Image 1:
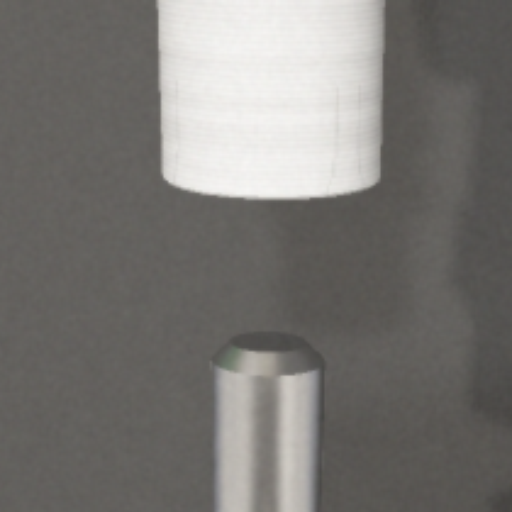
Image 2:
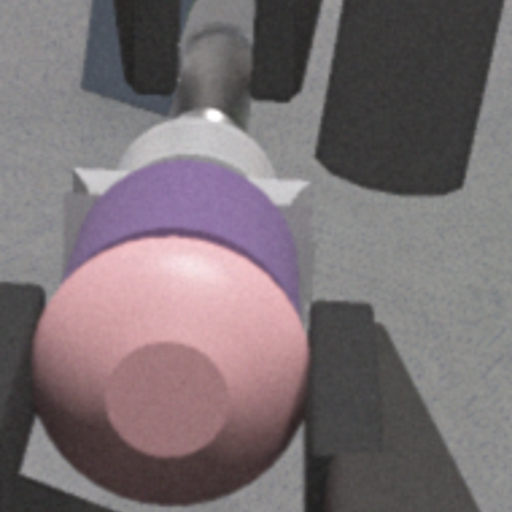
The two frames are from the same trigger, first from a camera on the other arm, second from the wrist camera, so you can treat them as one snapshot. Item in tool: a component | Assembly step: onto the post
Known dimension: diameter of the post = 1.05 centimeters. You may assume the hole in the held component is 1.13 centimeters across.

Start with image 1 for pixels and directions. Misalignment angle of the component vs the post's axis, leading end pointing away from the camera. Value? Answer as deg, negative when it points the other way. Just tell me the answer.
-0.3
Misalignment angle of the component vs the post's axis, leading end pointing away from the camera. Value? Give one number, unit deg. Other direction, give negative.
-0.3
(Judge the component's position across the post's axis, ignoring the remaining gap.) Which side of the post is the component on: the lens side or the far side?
the far side
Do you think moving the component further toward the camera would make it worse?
No
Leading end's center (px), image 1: [271, 178]
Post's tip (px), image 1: [268, 341]
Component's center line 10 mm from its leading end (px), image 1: [271, 59]
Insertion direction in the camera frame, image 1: [-0.03, 0.89, 0.46]
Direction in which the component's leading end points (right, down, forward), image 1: [-0.02, 0.89, 0.45]
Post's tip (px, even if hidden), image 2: [202, 155]
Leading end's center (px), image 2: [195, 199]
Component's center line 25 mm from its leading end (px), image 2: [186, 264]
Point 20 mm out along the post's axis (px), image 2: [194, 197]
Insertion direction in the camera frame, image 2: [-0.01, -0.34, 0.94]
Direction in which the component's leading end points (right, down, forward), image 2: [-0.02, -0.34, 0.94]
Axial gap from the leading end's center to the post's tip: 14.2 mm
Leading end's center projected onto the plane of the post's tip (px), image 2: [201, 169]
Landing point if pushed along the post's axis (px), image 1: [270, 336]
